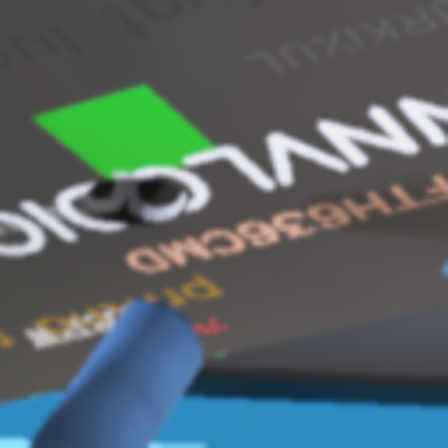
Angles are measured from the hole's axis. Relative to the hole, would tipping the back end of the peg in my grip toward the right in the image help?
Yes

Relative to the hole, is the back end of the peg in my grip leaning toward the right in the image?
No

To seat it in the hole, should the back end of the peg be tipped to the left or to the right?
right

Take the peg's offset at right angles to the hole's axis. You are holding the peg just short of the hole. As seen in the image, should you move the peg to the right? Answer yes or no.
No

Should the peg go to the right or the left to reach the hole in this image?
The left

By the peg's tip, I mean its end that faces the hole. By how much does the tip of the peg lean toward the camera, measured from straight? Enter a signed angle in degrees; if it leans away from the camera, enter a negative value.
-11°

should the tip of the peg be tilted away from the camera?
no

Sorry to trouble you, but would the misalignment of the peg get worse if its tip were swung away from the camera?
Yes
